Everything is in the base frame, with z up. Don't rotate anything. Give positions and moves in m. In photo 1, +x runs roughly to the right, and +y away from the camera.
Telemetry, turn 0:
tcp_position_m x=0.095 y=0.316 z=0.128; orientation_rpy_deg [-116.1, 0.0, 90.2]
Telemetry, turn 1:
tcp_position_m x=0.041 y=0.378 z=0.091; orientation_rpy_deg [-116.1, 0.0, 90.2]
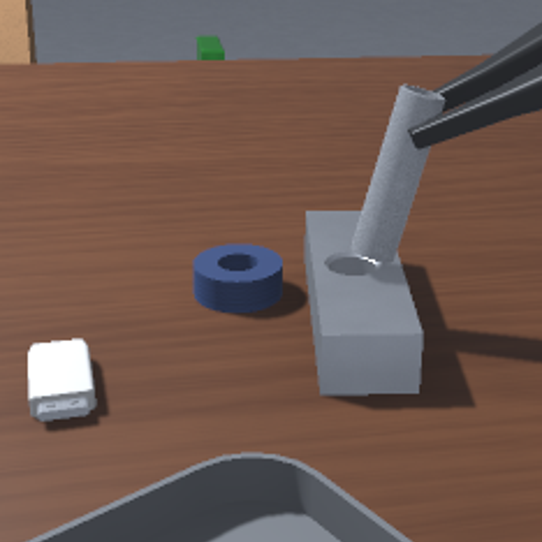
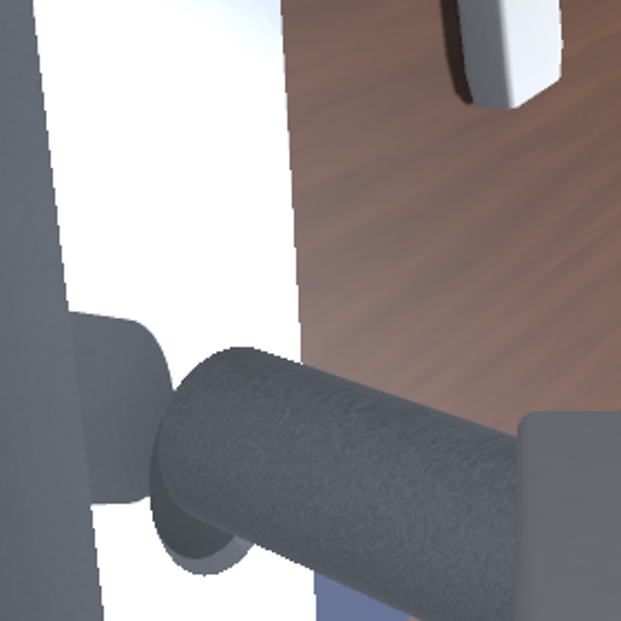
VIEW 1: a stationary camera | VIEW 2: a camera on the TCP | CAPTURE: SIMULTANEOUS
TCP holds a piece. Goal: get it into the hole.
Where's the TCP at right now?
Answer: x=0.041 y=0.378 z=0.091
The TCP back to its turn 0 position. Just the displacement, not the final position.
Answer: x=0.054 y=-0.062 z=0.037
